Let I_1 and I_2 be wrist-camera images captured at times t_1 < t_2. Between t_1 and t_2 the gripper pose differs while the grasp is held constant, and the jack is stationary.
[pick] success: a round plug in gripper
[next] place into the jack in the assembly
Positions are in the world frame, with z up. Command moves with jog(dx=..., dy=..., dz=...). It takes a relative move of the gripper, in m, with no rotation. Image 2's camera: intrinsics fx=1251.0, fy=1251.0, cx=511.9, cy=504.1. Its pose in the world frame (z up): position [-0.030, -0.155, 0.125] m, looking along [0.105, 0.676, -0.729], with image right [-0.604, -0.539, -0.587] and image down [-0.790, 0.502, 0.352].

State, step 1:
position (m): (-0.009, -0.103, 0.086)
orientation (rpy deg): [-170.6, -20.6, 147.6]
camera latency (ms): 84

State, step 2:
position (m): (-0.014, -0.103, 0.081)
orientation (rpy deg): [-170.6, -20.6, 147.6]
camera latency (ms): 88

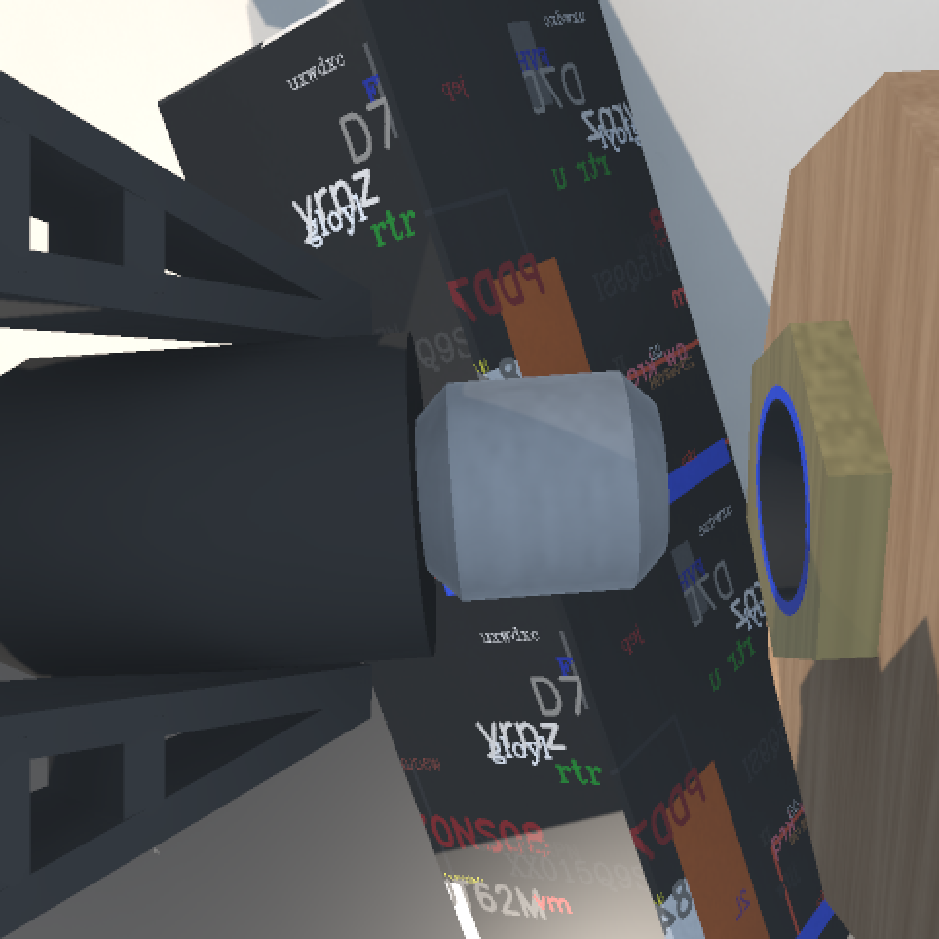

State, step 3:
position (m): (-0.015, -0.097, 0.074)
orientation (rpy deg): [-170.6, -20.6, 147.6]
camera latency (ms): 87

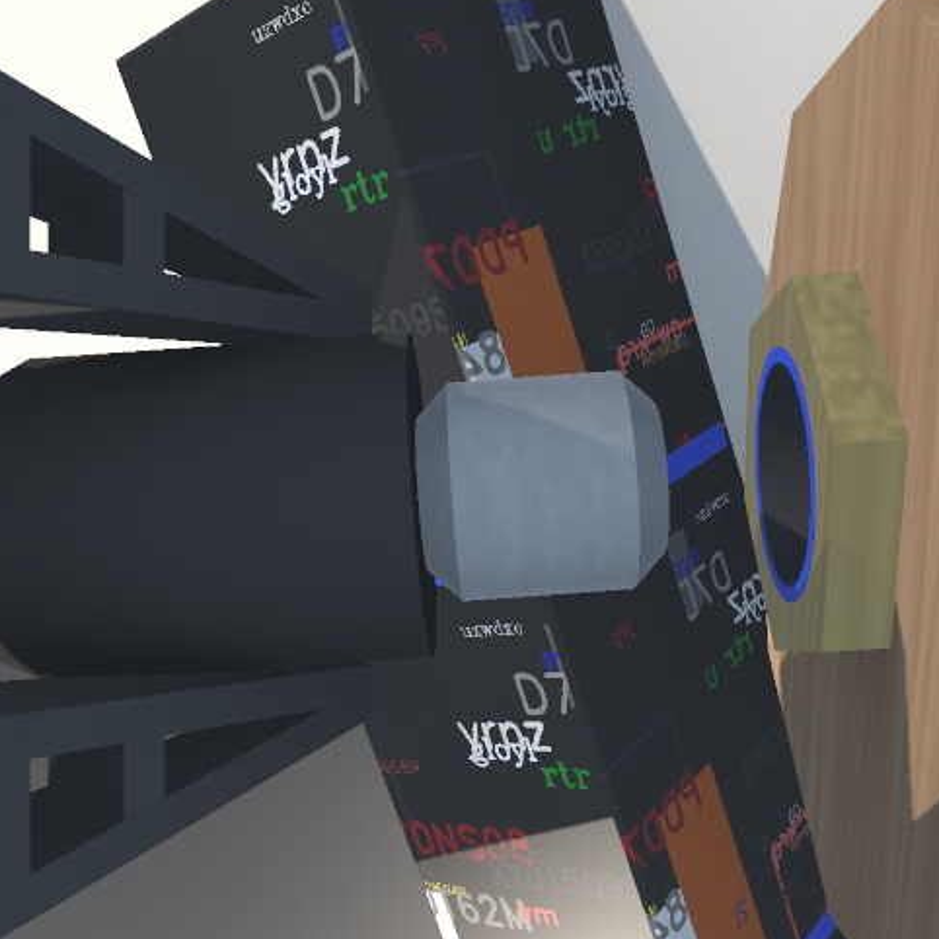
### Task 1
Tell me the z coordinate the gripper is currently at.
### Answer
0.074
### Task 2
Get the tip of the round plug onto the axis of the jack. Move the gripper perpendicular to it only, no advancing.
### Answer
jog(dx=0.000, dy=0.001, dz=-0.001)
